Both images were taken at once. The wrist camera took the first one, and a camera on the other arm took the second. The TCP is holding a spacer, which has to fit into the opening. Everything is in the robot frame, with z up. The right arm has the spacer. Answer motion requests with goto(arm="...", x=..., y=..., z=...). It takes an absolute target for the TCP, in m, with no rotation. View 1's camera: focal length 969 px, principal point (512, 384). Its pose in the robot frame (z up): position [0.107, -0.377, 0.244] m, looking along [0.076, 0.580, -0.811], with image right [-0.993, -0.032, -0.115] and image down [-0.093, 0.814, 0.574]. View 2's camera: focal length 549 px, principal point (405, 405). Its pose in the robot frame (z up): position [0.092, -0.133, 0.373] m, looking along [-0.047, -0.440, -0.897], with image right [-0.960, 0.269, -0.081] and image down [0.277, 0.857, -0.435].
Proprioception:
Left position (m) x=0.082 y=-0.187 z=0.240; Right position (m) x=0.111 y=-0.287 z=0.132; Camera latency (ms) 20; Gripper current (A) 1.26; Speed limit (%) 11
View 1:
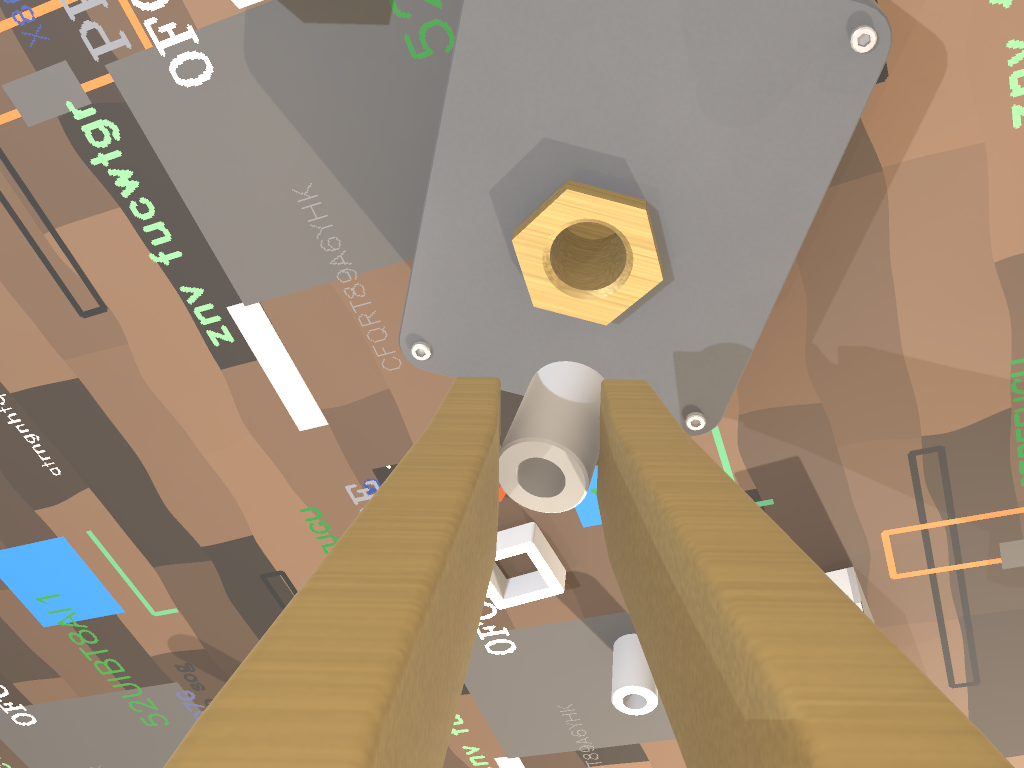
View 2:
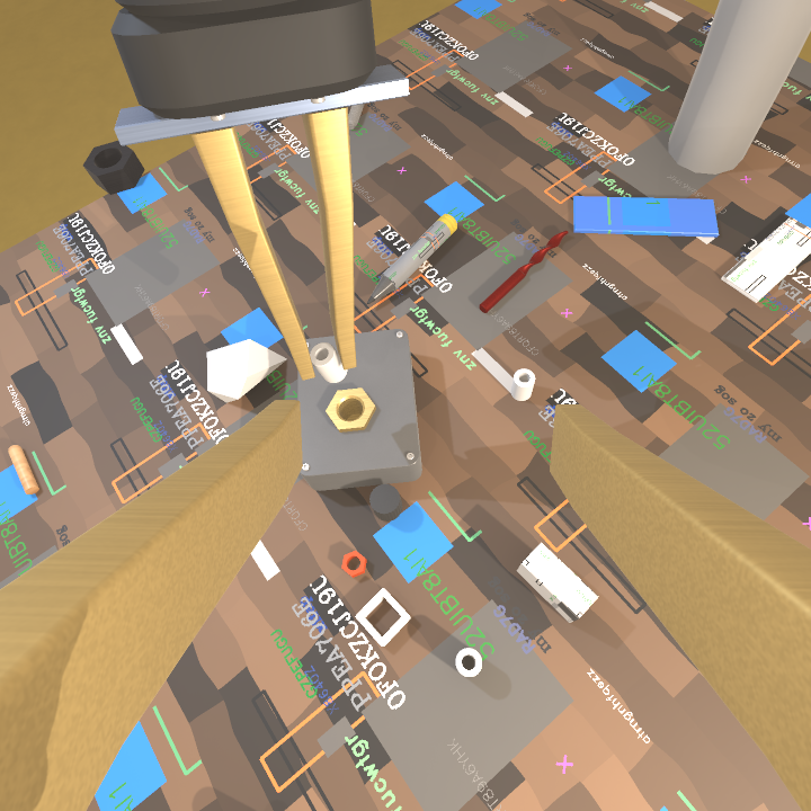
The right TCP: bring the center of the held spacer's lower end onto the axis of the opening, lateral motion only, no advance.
goto(arm="right", x=0.111, y=-0.287, z=0.132)
